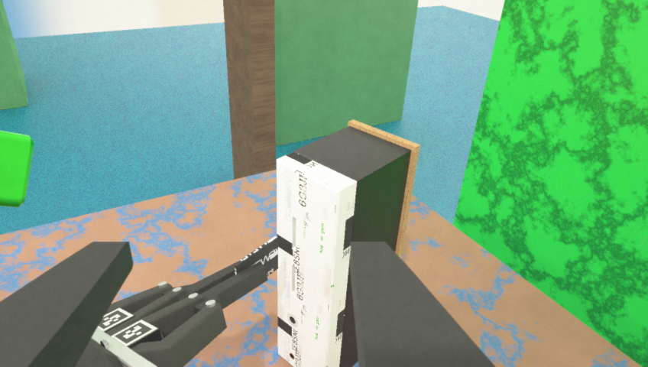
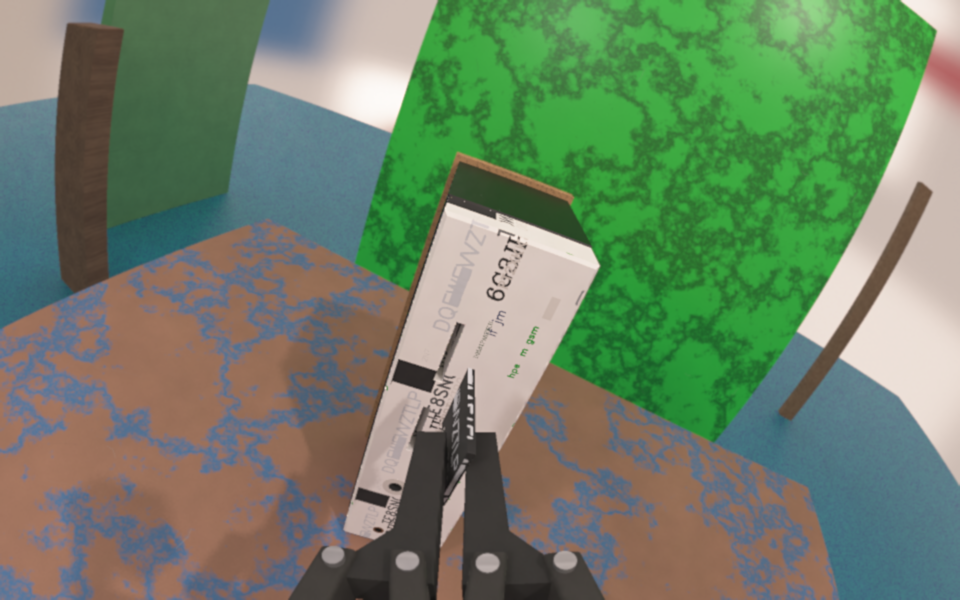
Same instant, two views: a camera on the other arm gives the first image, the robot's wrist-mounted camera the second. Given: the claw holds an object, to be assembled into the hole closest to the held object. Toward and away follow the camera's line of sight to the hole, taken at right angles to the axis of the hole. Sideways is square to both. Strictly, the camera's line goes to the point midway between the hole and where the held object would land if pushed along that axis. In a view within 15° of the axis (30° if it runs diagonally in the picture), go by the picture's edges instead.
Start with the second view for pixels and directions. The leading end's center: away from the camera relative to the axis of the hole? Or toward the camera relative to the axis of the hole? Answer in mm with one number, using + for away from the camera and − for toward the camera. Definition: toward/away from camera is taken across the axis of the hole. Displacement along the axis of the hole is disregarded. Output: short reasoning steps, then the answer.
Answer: The second view: leading end at (457, 397), hole at (448, 353)
The first view: leading end at (277, 252), hole at (293, 233)
Let g be the gap along the axis, d the offset away from the second view's camera, and s the offset to the right in the second view
s ≈ 4.4 mm
In the second view it looks 12.7 mm out along the axis: 0.58 g + 0.82 d - 0.02 s = 12.7
In the first view it looks 14.3 mm out along the axis: 0.82 g + 0.32 d - 0.47 s = 14.3
Solving: g = 19.2 mm, d = 2.0 mm
=> 2.0

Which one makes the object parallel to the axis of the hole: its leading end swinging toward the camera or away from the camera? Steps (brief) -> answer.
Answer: If it were straight, the object would be seen about 40° from end-on
It's seen about 43° from end-on
Its rear end leans 43 - 40 = 3° away from the camera, so its leading end points toward the camera
=> away

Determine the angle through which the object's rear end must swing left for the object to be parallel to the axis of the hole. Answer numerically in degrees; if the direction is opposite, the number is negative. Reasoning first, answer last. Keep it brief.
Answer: Leading end at (457, 397)
30 mm back along its center line: (455, 475)
If it were straight, that would be at (450, 472)
The difference has a component of 5.2 px right
At about 3.95 px/mm, that's 5.2 / 3.95 = 1.3 mm
Its rear end leans asin(1.3 / 30) = 2° that way, so its leading end points left
=> 2

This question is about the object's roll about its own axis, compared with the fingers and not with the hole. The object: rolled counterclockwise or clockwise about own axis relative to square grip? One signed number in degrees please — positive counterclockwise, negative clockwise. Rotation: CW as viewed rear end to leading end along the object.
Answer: -21

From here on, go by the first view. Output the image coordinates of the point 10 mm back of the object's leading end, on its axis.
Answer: (265, 261)

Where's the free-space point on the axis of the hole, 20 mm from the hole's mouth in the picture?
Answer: (270, 248)

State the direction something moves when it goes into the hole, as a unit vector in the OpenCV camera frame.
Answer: [0.67, -0.36, 0.65]

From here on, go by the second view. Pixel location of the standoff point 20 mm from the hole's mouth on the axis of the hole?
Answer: (443, 391)

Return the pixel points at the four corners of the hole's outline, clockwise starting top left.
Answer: (456, 322), (465, 325), (441, 382), (433, 379)

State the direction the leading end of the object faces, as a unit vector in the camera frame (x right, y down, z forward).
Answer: [-0.02, -0.51, 0.86]

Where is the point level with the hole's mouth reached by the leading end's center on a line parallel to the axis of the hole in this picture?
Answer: (461, 360)

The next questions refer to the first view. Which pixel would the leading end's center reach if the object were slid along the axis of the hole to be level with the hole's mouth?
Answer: (299, 238)

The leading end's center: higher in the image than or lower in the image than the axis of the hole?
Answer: lower
